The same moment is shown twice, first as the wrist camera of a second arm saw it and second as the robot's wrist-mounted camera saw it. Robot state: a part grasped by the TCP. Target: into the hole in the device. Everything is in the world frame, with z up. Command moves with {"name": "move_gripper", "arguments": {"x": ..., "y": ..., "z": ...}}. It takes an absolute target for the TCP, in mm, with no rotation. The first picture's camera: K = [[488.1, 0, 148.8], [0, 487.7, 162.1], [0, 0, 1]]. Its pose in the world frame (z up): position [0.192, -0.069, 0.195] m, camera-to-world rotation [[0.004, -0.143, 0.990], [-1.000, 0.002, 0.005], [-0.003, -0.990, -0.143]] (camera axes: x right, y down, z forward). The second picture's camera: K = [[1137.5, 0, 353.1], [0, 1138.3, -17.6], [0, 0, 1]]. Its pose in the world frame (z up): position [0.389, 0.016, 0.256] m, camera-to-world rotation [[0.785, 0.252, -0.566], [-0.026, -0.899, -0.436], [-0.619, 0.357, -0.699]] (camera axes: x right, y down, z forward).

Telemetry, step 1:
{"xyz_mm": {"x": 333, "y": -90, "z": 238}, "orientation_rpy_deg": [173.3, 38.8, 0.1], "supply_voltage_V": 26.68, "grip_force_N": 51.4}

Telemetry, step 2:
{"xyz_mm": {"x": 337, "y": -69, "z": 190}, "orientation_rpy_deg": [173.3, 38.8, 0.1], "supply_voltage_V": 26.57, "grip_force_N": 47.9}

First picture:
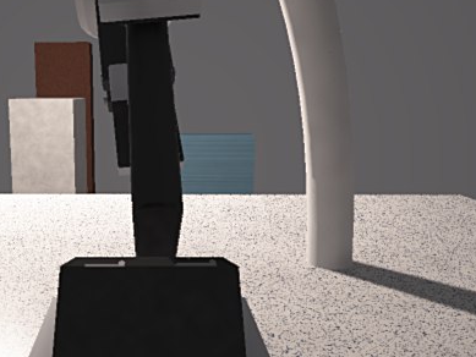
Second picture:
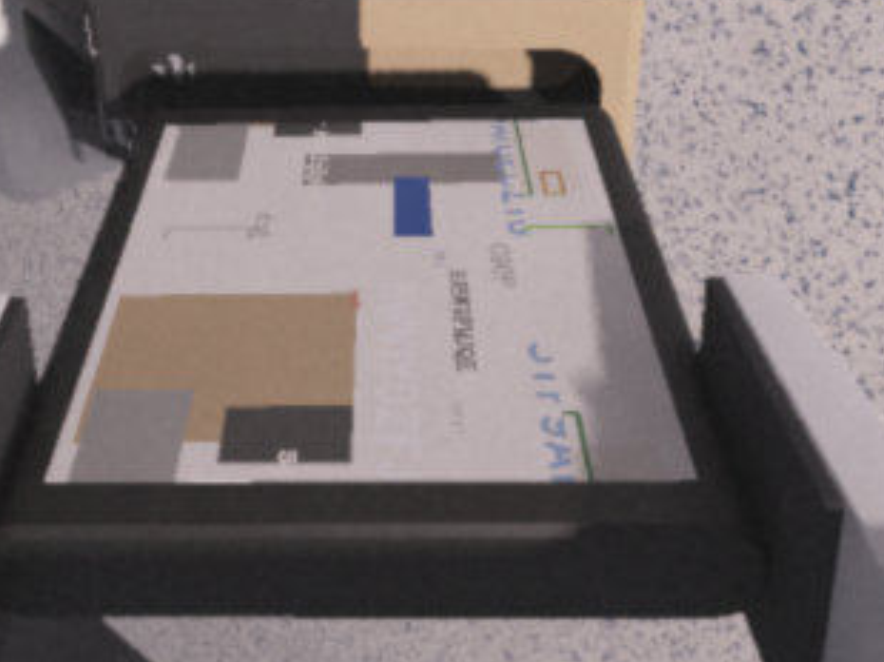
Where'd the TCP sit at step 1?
{"x": 333, "y": -90, "z": 238}
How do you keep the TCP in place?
{"name": "move_gripper", "arguments": {"x": 337, "y": -69, "z": 190}}
